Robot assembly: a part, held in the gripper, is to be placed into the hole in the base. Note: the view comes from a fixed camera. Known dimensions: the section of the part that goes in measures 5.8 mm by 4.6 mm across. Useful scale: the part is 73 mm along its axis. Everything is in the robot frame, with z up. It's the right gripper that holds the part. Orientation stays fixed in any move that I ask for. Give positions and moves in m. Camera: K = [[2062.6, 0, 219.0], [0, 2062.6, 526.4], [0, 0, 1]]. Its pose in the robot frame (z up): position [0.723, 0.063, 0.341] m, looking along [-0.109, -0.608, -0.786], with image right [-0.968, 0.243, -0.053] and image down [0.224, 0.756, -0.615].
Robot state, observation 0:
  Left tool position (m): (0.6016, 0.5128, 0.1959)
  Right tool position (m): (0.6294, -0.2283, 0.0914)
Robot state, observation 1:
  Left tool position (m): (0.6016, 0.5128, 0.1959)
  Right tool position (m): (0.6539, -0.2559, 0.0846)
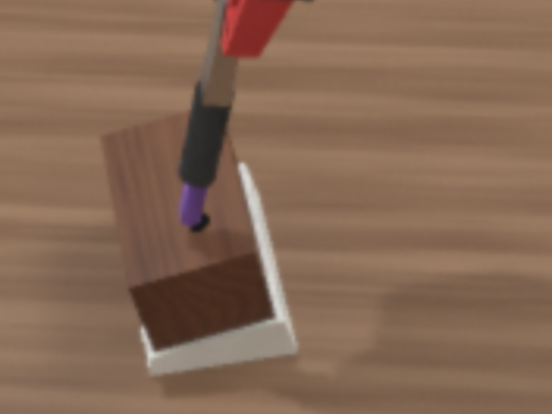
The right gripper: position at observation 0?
(0.6294, -0.2283, 0.0914)
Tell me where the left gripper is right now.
(0.6016, 0.5128, 0.1959)
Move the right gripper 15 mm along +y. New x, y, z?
(0.6539, -0.2409, 0.0846)
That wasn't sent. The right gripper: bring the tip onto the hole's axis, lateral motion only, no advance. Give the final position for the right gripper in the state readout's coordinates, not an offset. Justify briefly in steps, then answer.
Now at (0.6539, -0.2559, 0.0846)
Move by (-0.0015, -0.0029, 0.0002)
x: 0.6539 - 0.0015 = 0.6524
y: -0.2559 - 0.0029 = -0.2588
z: 0.0846 + 0.0002 = 0.0848
Answer: (0.6524, -0.2588, 0.0848)
